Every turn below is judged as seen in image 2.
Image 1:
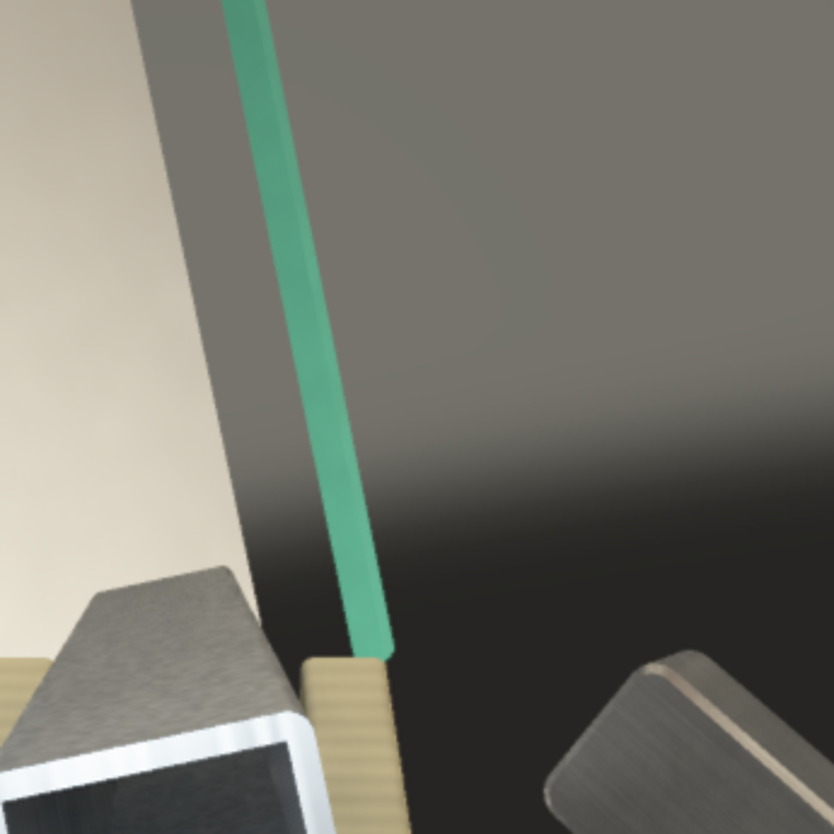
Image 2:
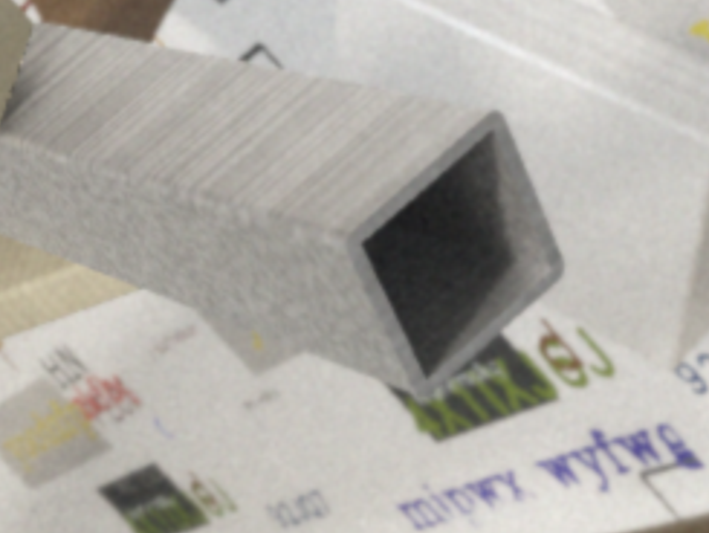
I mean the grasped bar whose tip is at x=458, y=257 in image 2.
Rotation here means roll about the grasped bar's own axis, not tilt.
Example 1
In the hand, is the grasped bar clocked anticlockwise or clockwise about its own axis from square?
clockwise

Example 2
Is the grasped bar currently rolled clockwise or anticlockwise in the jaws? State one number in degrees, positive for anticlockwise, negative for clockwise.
-12.0

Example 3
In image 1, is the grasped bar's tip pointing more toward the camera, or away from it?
away
